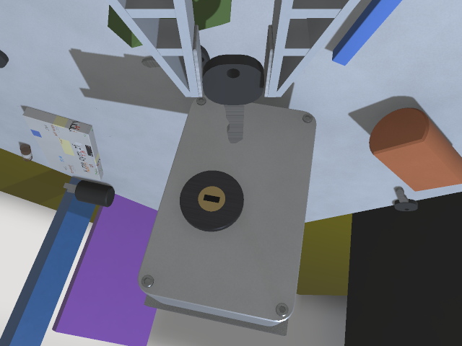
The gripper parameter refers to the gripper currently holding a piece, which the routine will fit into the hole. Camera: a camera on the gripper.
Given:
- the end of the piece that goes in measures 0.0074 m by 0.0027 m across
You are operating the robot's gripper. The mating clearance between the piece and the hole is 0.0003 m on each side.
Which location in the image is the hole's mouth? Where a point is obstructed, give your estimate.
(211, 198)

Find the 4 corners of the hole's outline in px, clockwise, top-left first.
(204, 194), (220, 197), (218, 203), (203, 200)

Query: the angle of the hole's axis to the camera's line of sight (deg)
22

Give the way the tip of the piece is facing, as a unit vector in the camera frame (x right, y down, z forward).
[0.00, 0.43, 0.90]

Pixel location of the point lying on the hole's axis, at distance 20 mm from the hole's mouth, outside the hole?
(209, 181)

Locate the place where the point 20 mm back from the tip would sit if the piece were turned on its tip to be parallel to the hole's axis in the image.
(233, 109)

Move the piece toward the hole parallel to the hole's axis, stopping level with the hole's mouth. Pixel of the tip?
(233, 184)

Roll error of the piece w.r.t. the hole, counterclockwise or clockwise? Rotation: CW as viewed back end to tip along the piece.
Counterclockwise

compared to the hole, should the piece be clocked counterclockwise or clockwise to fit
clockwise

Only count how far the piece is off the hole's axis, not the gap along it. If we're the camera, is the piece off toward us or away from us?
away from us

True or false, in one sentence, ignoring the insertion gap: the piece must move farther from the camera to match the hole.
False, it must not move farther from the camera.

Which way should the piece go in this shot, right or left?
It should go left.

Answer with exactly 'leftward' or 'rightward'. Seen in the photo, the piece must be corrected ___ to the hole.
leftward
